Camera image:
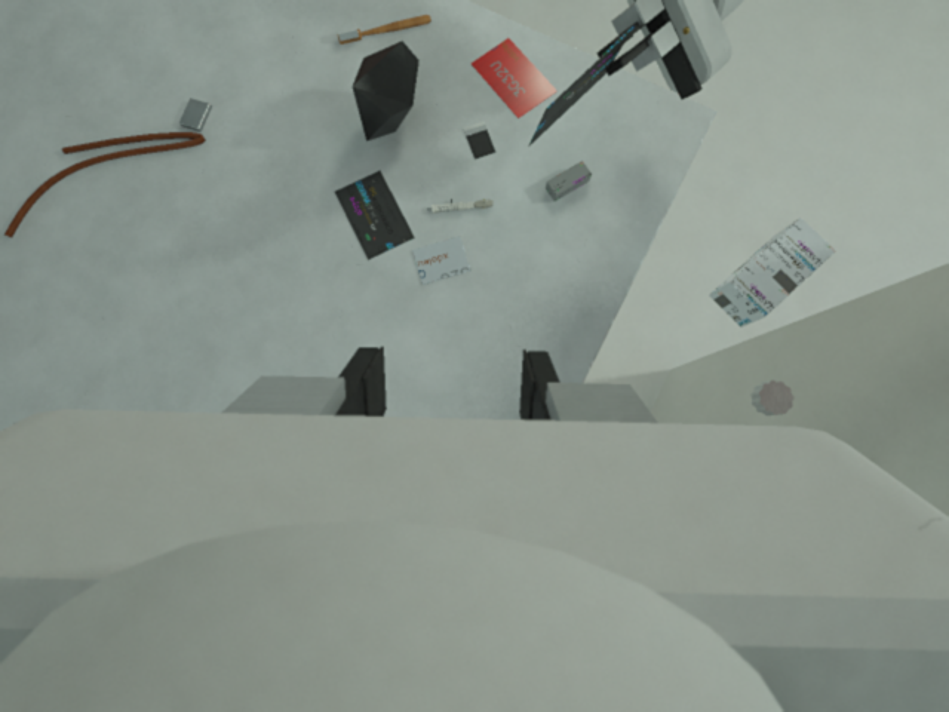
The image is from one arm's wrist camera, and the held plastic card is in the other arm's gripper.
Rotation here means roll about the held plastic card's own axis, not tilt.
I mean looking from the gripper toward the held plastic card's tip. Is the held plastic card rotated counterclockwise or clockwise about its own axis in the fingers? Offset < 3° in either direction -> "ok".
Clockwise

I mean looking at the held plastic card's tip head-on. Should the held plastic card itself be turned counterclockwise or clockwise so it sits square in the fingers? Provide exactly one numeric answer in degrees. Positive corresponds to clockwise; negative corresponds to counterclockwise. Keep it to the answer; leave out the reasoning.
17.7

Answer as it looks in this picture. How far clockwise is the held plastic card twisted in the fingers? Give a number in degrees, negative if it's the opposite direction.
-17.7

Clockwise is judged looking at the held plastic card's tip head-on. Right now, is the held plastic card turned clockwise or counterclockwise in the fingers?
Counterclockwise

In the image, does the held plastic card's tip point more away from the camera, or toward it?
Toward
